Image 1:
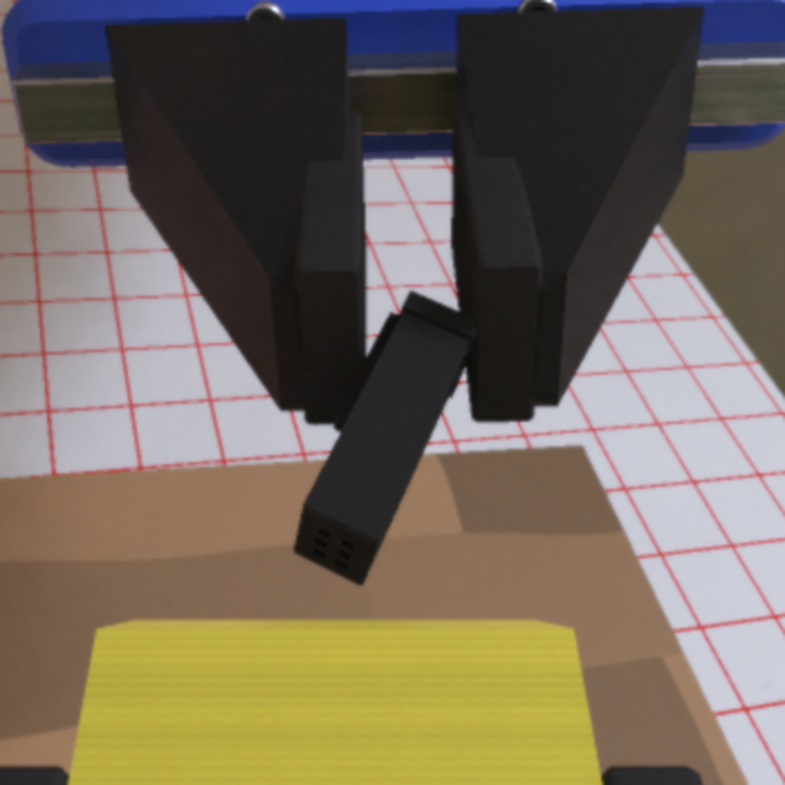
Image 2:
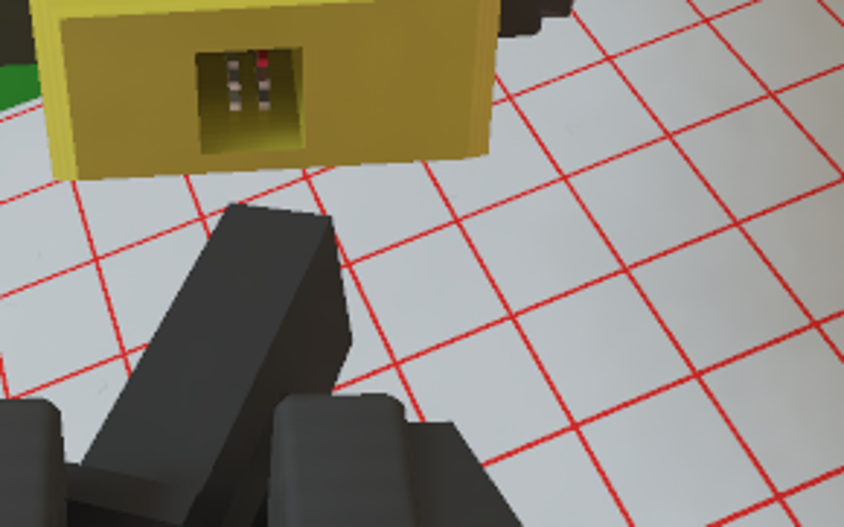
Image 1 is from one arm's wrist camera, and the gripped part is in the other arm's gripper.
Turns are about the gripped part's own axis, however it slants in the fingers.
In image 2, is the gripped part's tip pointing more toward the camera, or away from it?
Away
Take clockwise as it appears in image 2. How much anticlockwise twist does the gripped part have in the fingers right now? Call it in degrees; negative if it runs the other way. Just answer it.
+10
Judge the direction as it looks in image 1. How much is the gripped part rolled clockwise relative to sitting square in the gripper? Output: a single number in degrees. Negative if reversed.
+10
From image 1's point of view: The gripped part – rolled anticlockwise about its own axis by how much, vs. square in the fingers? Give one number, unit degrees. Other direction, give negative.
-10
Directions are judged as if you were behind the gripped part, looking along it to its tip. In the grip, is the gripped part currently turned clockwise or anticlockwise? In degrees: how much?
Anticlockwise, 10 degrees
